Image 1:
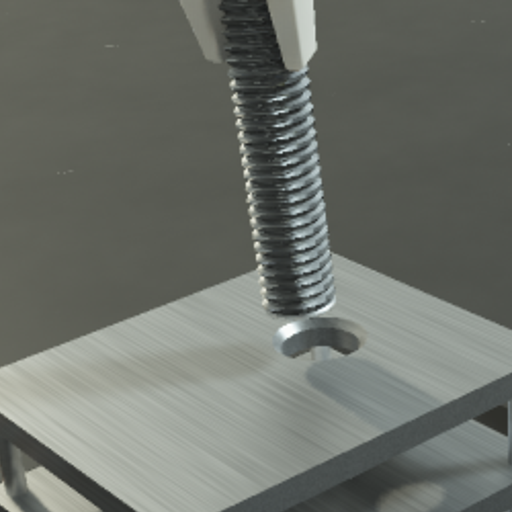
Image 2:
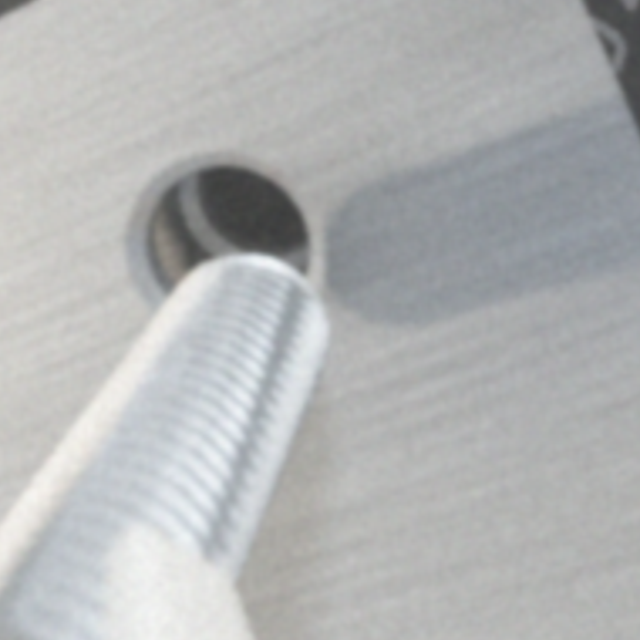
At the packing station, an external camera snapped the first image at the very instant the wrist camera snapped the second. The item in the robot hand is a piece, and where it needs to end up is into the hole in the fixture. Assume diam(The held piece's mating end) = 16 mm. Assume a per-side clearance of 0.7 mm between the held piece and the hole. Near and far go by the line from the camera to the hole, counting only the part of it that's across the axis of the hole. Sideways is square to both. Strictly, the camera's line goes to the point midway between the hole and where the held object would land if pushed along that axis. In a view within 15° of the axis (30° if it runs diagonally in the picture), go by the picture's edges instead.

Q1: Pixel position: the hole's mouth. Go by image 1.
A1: [319, 338]
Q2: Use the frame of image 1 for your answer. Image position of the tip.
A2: [300, 306]
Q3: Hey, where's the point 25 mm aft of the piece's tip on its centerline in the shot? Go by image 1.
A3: [284, 192]
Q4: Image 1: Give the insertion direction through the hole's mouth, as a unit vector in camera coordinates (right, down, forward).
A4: [0.07, 0.84, 0.54]
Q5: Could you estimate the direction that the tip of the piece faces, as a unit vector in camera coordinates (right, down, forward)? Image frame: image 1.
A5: [0.13, 0.85, 0.51]
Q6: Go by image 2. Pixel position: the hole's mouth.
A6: [223, 251]
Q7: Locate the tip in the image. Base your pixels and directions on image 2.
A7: [251, 330]
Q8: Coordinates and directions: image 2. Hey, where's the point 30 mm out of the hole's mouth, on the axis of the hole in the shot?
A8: [158, 348]
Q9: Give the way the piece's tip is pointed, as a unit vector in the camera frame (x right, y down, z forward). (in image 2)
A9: [0.31, -0.32, 0.89]
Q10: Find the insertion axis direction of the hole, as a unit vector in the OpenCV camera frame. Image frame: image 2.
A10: [0.27, -0.28, 0.92]
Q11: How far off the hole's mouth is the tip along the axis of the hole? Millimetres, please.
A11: 10.5 mm
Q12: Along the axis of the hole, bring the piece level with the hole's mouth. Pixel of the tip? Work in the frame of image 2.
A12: [267, 297]
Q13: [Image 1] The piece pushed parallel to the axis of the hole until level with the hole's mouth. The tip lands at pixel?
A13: [303, 350]
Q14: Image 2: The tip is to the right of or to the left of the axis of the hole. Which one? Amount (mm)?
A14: Right, 6.2 mm
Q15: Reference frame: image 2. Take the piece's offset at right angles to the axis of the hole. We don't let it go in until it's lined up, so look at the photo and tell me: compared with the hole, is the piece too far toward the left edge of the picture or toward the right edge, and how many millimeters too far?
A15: Toward the right edge, 6.2 mm
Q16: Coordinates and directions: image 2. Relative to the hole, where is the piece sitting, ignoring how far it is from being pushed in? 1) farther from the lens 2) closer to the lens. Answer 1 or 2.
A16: 1
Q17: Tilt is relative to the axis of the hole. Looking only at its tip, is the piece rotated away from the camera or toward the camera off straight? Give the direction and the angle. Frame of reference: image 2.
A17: Toward the camera, 4°
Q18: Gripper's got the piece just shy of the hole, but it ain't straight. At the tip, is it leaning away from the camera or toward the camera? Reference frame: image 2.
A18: Toward
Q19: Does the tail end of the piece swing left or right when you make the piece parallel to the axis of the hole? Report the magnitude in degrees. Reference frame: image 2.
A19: Right, 1 deg
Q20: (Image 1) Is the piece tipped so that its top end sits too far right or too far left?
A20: left
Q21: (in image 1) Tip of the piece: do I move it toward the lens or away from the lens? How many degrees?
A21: Away from the lens, 2°
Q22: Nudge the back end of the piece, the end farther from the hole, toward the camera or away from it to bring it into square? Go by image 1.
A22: Toward the camera
